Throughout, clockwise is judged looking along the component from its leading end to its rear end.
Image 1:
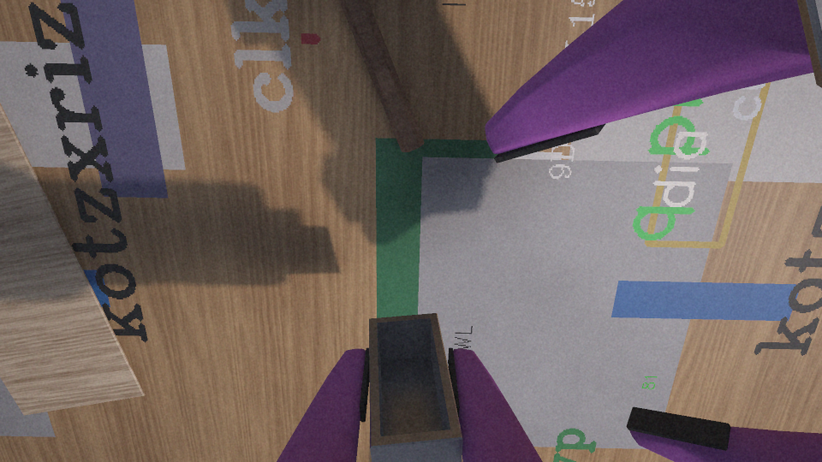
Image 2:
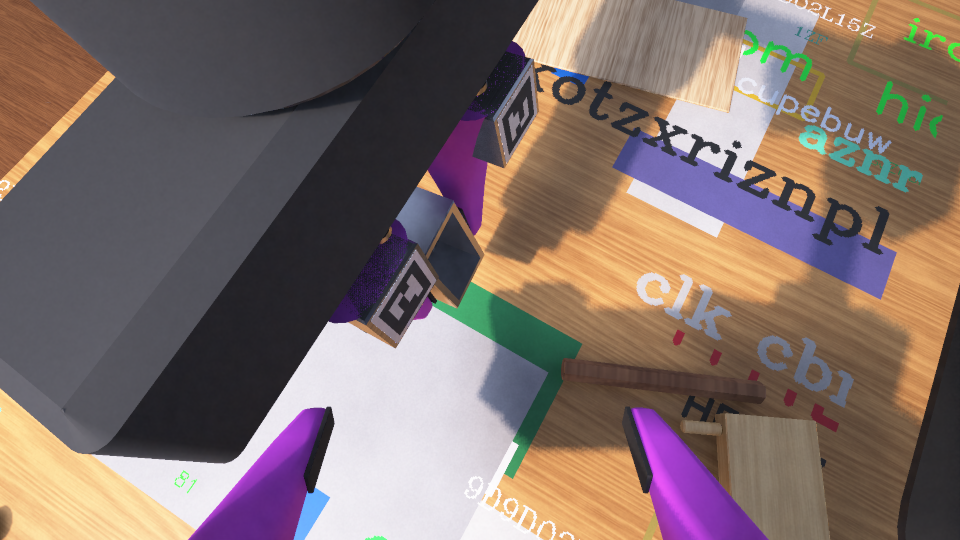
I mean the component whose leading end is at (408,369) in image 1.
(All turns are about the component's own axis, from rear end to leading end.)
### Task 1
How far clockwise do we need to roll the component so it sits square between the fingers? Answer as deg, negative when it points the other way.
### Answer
5

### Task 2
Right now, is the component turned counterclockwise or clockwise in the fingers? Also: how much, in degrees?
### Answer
Counterclockwise, 5°
